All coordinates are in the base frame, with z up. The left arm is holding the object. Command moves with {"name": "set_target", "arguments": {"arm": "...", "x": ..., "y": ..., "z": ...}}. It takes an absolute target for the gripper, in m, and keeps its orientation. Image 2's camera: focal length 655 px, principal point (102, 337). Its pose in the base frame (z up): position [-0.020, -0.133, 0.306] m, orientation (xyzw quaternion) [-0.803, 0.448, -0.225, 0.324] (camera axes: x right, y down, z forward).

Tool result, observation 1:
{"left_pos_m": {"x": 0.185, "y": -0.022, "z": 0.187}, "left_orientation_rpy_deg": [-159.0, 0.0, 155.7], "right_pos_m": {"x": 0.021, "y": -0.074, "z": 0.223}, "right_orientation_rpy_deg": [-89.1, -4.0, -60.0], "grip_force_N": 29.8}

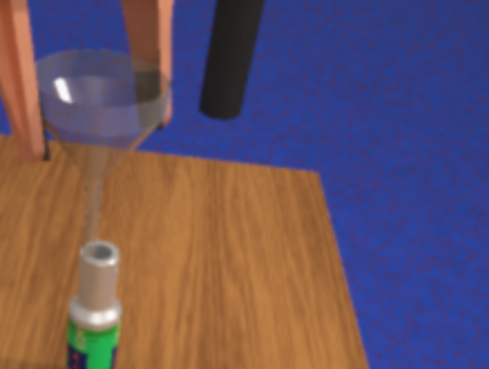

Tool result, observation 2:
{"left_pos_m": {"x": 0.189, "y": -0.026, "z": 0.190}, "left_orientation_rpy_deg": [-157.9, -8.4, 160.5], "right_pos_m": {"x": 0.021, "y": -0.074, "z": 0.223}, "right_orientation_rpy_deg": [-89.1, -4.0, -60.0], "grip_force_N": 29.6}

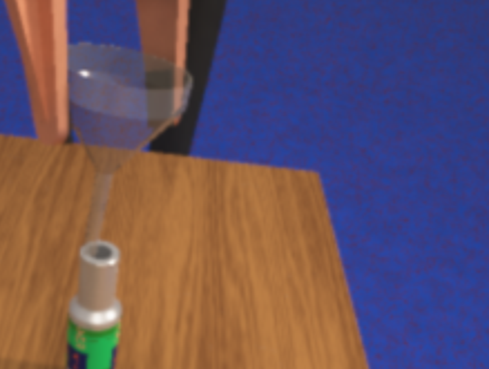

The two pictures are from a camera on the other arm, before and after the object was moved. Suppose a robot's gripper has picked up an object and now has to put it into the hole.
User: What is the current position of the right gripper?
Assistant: {"x": 0.021, "y": -0.074, "z": 0.223}

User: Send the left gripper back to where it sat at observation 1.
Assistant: {"name": "set_target", "arguments": {"arm": "left", "x": 0.185, "y": -0.022, "z": 0.187}}

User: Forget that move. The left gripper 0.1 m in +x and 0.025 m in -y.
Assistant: {"name": "set_target", "arguments": {"arm": "left", "x": 0.289, "y": -0.051, "z": 0.190}}
